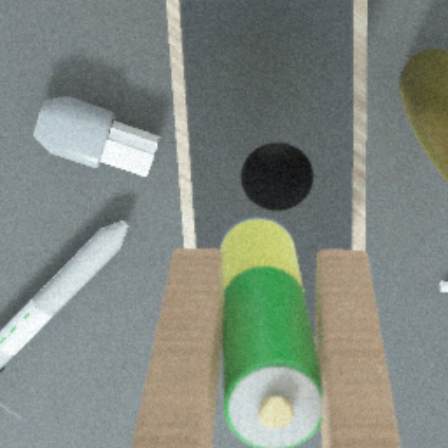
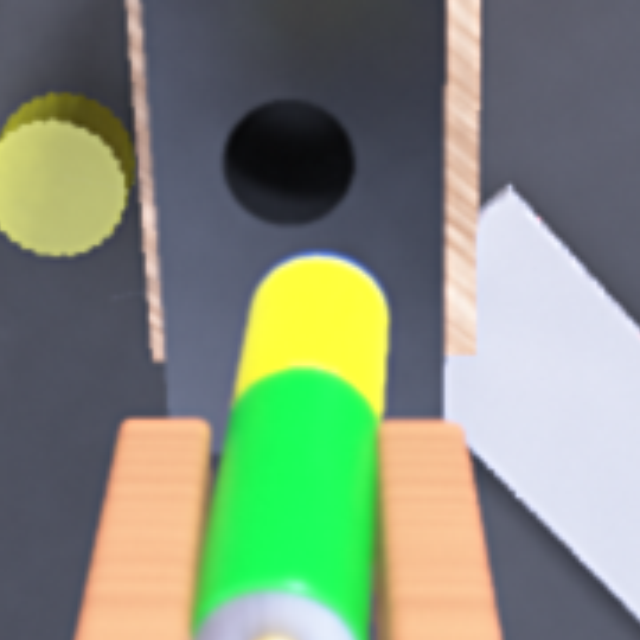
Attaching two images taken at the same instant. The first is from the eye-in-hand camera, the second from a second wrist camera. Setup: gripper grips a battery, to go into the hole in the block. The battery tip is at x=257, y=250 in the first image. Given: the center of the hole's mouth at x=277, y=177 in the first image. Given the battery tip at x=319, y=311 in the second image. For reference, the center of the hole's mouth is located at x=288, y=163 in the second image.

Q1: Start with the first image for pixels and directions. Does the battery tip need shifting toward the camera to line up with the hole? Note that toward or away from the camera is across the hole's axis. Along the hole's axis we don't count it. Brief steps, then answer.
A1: The first image: tip at x=257, y=250, hole at x=277, y=177
The second image: tip at x=319, y=311, hole at x=288, y=163
Let g be the gap along the axis, d the offset away from the first image's camera, and s the offset to the right in the first image
s ≈ -3.2 mm
In the first image it looks 10.2 mm out along the axis: 0.36 g + 0.93 d + 0.02 s = 10.2
In the second image it looks 11.2 mm out along the axis: 0.33 g - 0.94 d + 0.08 s = 11.2
Solving: g = 31.5 mm, d = -1.1 mm
Answer: no

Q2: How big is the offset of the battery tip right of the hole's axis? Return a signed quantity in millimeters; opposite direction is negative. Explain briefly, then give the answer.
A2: Tip at x=257, y=250, hole at x=277, y=177
Gap along the axis ≈ 31.9 mm
Pushed straight in, it lands at x=258, y=171
Its miss has a component of 19.1 px left
Scale that way ≈ 5.89 px/mm
Offset = 19.1 / 5.89 = 3.2 mm
Answer: -3.2

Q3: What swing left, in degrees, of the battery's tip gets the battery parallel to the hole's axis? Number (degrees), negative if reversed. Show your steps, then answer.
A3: Tip at x=257, y=250
30 mm back along its center line: x=268, y=346
If it were straight, that would be at x=255, y=359
The difference has a component of 12.6 px right
At about 8.7 px/mm, that's 12.6 / 8.7 = 1.4 mm
Its back end leans asin(1.4 / 30) = 3° that way, so its tip points left
Answer: -3

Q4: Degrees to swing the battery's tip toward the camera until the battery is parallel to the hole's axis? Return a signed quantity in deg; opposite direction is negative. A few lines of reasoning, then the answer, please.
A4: Tip at x=257, y=250
30 mm back along its center line: x=268, y=346
If it were straight, that would be at x=255, y=359
The difference has a component of 13.1 px toward the camera
At about 7.53 px/mm, that's 13.1 / 7.53 = 1.7 mm
Its back end leans asin(1.7 / 30) = 3° that way, so its tip points away from the camera
Answer: 3
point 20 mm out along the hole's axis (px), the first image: x=278, y=223
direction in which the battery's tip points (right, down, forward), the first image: [-0.05, -0.36, 0.93]
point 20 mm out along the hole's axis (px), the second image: x=282, y=242
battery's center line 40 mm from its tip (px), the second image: x=280, y=617
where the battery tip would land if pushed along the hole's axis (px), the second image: x=323, y=174

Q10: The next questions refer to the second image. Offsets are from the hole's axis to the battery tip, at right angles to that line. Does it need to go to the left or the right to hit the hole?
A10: left

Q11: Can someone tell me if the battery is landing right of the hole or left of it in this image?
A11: It's landing right of it.
